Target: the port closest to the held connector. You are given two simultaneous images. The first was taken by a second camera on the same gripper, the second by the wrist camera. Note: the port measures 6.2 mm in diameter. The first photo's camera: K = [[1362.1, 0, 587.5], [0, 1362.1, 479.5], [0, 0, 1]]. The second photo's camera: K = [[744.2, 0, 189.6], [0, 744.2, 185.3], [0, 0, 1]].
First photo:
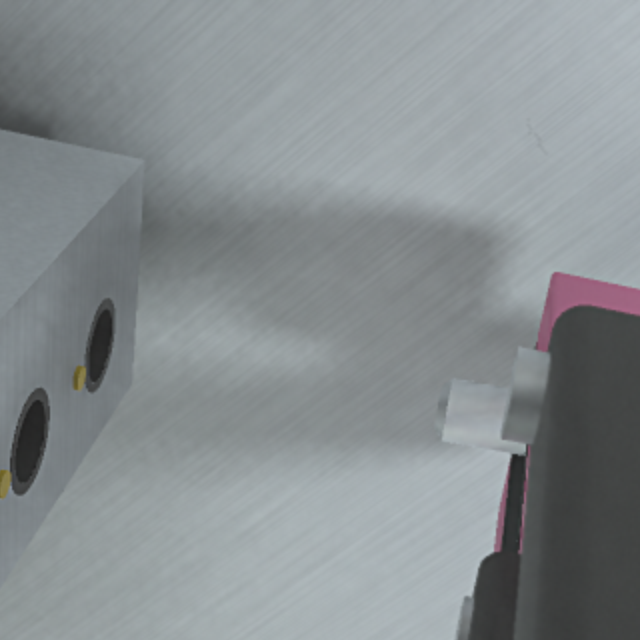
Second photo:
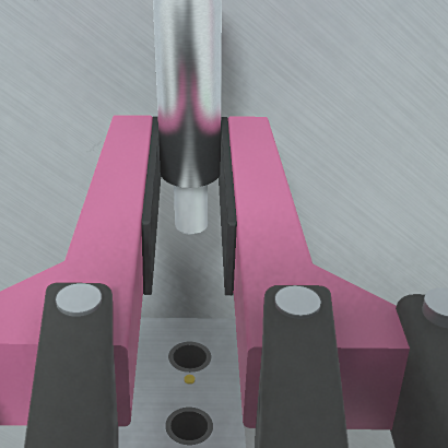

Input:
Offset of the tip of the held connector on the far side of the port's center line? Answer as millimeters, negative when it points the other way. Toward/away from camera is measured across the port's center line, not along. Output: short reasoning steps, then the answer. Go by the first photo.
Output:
The first photo: tip at (438, 407), port at (99, 345)
The second photo: tip at (191, 228), port at (189, 356)
Let g be the gap along the axis, d the offset away from the first photo's camera, and s the offset downward in the first photo
s ≈ -0.4 mm
In the first photo it looks 27.7 mm out along the axis: 0.97 g + 0.24 d = 27.7
In the second photo it looks 0.0 mm across the axis (right is positive): 0.48 d + 0.88 s = 0.0
Solving: g = 28.4 mm, d = 0.7 mm
Answer: 0.7

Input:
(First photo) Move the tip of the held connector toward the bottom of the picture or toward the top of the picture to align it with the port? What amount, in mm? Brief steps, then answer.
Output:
Tip at (438, 407), port at (99, 345)
Gap along the axis ≈ 28.4 mm
Pushed straight in, it lands at (102, 341)
Its miss has a component of 4.6 px toward the top of the picture
Scale that way ≈ 12.0 px/mm
Offset = 4.6 / 12.0 = 0.4 mm
Answer: Down, 0.4 mm

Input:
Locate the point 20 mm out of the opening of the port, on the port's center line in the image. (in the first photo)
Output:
(339, 392)

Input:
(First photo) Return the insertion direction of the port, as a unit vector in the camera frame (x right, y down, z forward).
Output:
[-0.98, -0.19, -0.11]

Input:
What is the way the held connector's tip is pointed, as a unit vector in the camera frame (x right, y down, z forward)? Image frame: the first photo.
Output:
[-0.98, -0.17, -0.08]

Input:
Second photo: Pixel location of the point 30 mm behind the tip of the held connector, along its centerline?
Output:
(188, 60)

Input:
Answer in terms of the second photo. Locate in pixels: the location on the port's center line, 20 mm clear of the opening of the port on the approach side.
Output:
(191, 271)

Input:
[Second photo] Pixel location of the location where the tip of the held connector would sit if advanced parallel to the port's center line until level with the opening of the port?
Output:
(189, 353)
